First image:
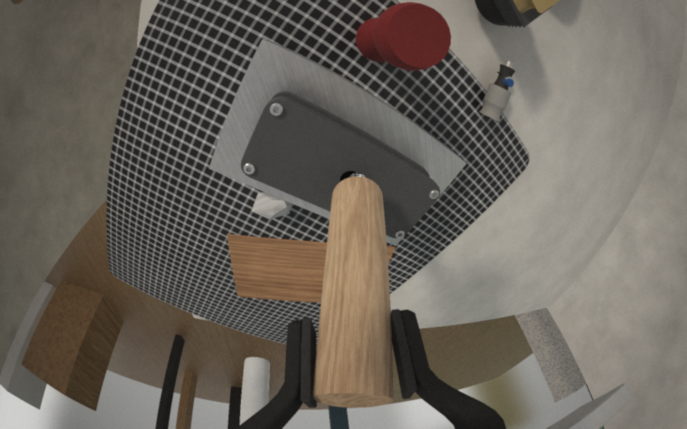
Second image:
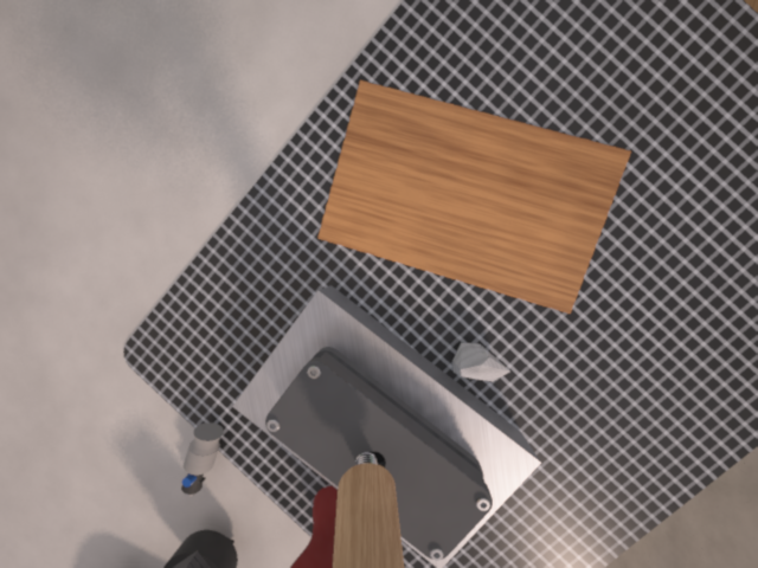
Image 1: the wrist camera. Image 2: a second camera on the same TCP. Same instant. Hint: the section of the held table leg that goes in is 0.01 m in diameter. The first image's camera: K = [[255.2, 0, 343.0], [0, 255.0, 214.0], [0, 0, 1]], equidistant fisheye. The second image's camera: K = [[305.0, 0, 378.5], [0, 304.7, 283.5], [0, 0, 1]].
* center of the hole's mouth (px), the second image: (374, 462)
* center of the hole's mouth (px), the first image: (350, 179)
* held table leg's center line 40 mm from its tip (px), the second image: (368, 542)
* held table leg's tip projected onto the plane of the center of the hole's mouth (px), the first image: (357, 180)
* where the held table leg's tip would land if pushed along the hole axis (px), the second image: (366, 460)

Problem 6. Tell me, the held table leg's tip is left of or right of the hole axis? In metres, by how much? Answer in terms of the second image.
left, 0.0038 m
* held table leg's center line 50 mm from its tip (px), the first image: (356, 248)
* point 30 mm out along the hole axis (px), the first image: (358, 214)
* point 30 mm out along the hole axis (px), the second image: (365, 516)
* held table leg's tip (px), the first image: (357, 180)
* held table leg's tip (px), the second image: (366, 461)
